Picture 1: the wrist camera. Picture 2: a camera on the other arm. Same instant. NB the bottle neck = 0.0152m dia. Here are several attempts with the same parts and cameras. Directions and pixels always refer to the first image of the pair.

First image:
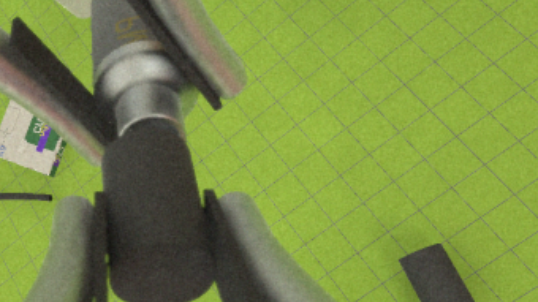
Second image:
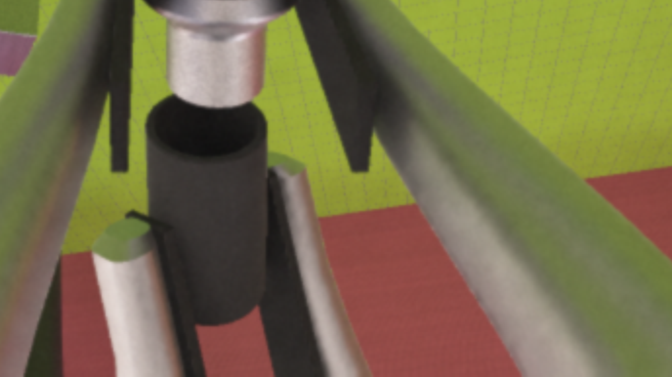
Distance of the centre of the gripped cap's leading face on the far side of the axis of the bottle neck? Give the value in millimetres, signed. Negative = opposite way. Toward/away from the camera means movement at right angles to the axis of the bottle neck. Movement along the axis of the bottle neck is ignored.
-1

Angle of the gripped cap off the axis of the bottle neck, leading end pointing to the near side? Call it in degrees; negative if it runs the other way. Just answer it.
-1
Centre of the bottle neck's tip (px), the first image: (152, 141)

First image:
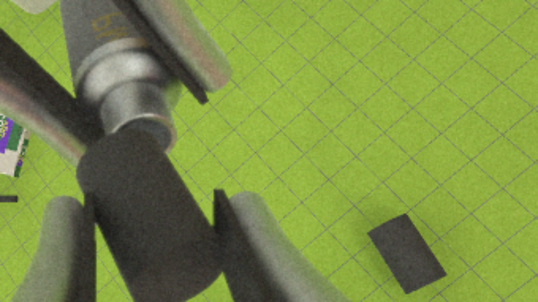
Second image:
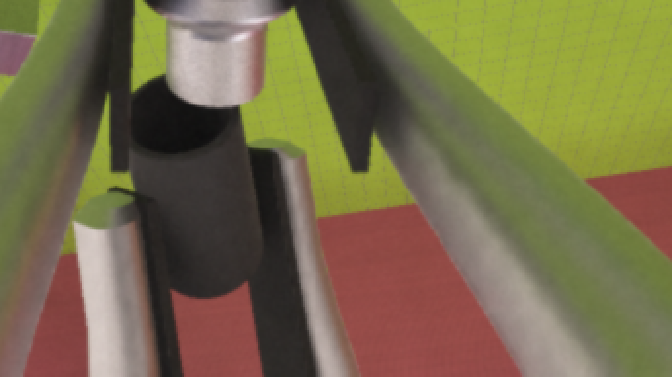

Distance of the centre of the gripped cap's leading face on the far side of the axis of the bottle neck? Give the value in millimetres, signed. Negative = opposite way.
0

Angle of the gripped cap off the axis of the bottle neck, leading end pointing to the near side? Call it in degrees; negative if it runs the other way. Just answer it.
3
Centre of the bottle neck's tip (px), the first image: (143, 141)

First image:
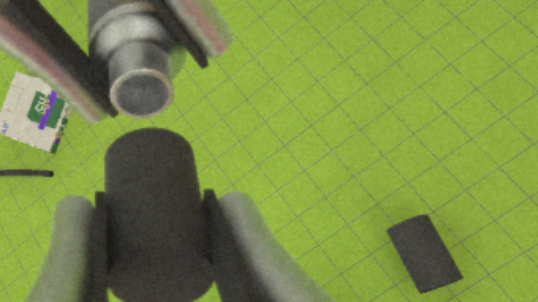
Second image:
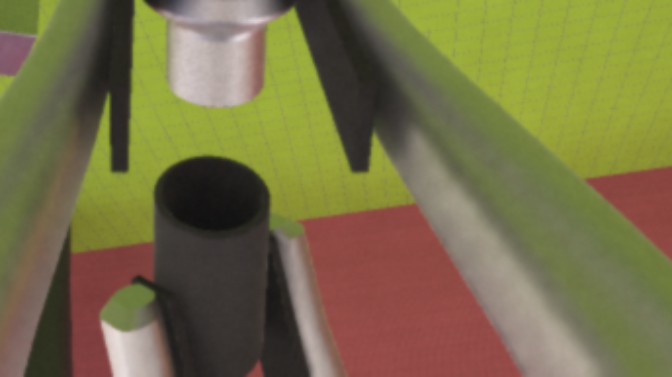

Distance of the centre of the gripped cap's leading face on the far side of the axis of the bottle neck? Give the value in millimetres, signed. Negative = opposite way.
0

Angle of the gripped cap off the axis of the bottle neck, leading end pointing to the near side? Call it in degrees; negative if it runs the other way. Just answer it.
0
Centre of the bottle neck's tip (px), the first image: (142, 95)
